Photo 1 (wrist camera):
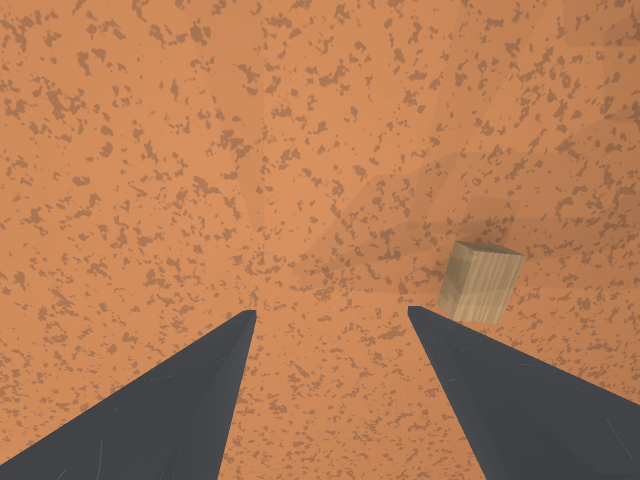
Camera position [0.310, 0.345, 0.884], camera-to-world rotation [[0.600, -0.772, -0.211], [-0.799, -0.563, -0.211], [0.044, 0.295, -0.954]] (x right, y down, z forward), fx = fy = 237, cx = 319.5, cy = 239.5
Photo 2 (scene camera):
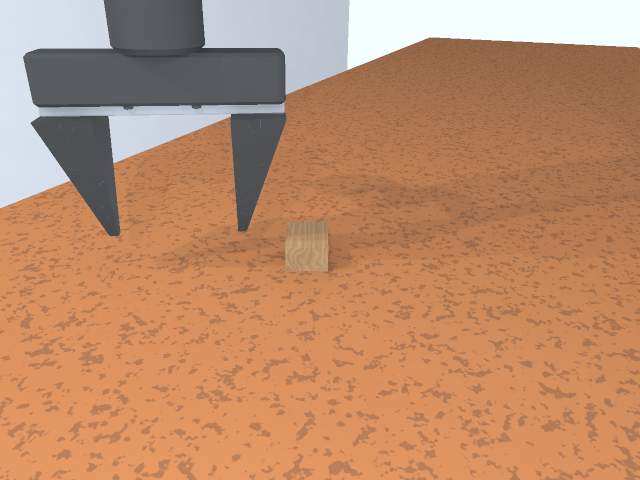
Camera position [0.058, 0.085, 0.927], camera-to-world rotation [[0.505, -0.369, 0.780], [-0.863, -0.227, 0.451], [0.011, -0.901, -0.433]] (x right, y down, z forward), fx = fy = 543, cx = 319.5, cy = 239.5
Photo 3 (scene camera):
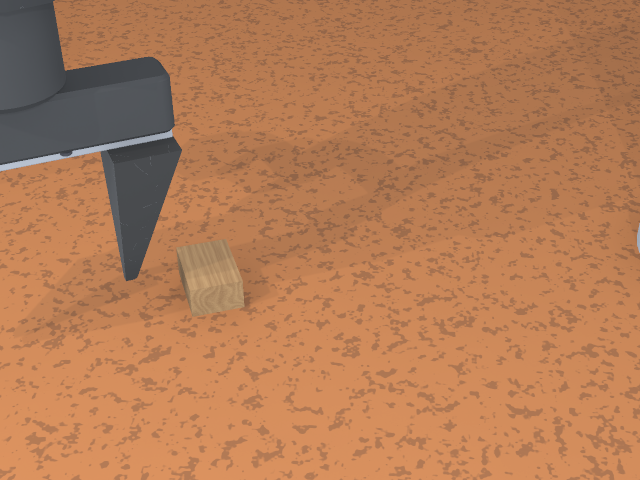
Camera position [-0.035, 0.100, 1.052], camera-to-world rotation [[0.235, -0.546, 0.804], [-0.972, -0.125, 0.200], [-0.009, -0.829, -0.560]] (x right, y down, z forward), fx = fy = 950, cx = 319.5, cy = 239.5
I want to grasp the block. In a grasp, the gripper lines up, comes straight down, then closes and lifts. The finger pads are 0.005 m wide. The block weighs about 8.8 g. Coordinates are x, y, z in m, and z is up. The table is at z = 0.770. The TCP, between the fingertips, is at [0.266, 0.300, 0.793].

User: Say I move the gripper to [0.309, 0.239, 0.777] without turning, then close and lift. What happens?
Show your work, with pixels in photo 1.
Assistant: Open fingertips: [408, 295] and [534, 292]
Their height above the table: 0.007 m
Way in: clear.
The fingers overlap it by 0.008 m from their tips.
Width at the pads: 0.025 m
Once gripped, the pads press on it about 5° from head-on.
Weight: about 8.8 g
Center of mass: [476, 281], 0.007 m horizontally from the middle of where it's gripped
The pads can hold that.
Answer: It's held firmly, and lifts cleanly.

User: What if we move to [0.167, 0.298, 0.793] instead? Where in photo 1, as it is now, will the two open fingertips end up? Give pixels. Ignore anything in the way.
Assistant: [157, 446] and [286, 440]
